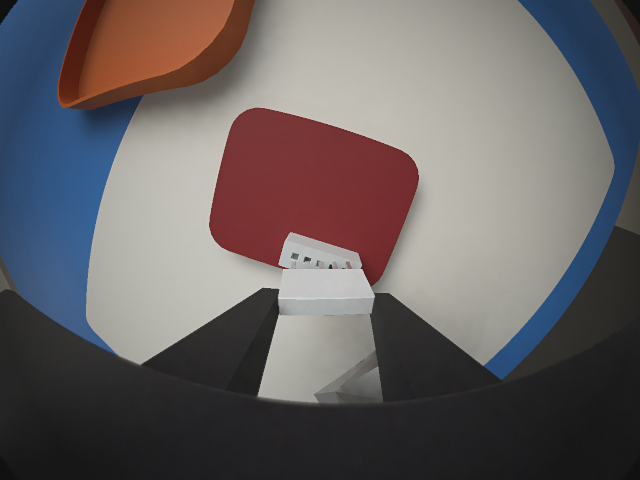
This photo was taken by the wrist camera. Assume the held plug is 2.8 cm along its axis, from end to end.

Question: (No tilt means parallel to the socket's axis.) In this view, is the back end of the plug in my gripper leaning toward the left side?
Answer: No

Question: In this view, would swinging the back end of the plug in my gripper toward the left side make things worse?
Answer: No

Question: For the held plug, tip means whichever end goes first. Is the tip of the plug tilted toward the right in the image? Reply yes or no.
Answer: no

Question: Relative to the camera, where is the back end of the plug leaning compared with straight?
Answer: Away from the camera

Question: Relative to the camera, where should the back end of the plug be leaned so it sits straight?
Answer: Toward the camera

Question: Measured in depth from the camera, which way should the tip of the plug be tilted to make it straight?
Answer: Away from the camera

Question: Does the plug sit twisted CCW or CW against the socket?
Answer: It sits twisted 16° CCW.

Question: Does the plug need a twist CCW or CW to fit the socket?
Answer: It needs a 16° twist CW.

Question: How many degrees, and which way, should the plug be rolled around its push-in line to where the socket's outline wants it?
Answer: 16° clockwise.

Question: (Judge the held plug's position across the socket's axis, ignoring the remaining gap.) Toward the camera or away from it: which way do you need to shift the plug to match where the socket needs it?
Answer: Away

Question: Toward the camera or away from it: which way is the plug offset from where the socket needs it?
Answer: Toward
